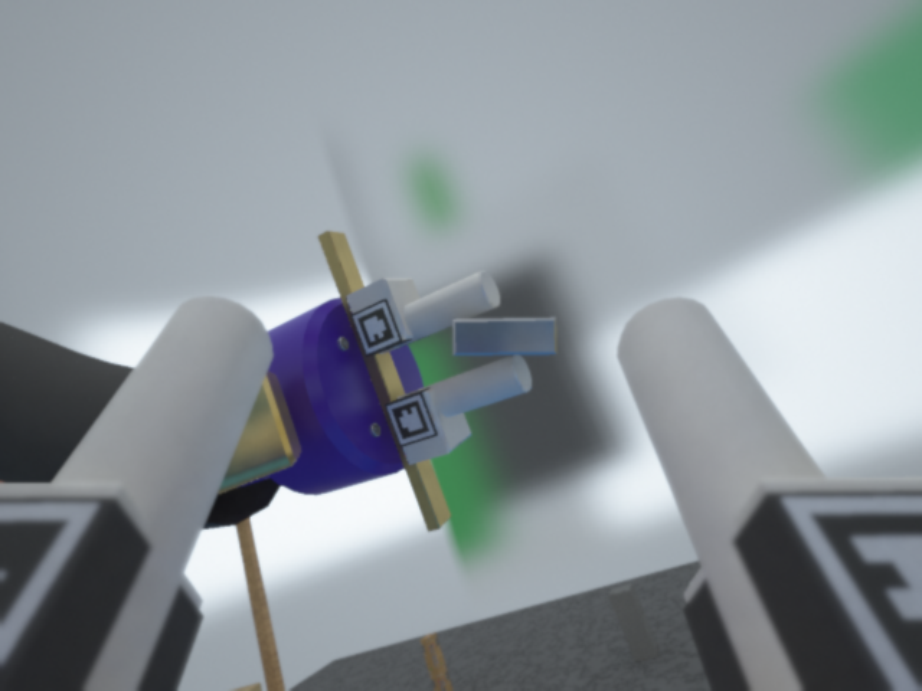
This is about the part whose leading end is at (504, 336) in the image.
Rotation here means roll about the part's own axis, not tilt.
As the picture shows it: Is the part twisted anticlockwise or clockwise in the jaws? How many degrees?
clockwise, 20°
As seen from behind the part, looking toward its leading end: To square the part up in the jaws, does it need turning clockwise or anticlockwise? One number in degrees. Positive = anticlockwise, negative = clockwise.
-20
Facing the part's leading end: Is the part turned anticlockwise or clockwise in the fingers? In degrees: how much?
clockwise, 20°
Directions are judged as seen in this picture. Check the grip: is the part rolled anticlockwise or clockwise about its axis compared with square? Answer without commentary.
clockwise
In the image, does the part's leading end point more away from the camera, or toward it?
toward
